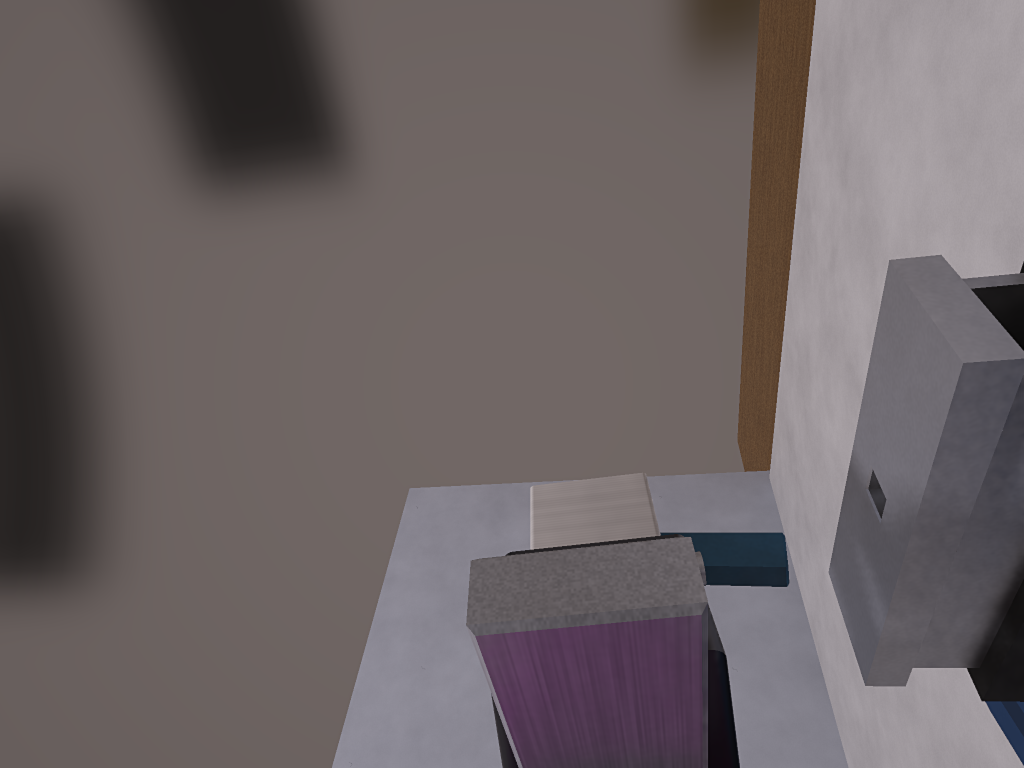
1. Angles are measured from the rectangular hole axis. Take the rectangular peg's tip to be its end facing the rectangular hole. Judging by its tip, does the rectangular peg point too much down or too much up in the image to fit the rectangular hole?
down

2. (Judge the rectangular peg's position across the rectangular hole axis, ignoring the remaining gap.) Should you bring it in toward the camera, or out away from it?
Out away from it

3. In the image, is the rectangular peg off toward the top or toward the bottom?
Bottom

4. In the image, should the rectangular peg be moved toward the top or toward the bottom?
Top

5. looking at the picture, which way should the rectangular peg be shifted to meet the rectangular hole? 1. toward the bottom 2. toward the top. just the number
2

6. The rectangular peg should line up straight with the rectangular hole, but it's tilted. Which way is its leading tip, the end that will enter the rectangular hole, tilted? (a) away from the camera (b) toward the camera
b

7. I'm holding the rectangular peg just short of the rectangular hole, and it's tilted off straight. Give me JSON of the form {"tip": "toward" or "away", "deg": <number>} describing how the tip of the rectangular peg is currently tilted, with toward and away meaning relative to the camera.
{"tip": "toward", "deg": 9}
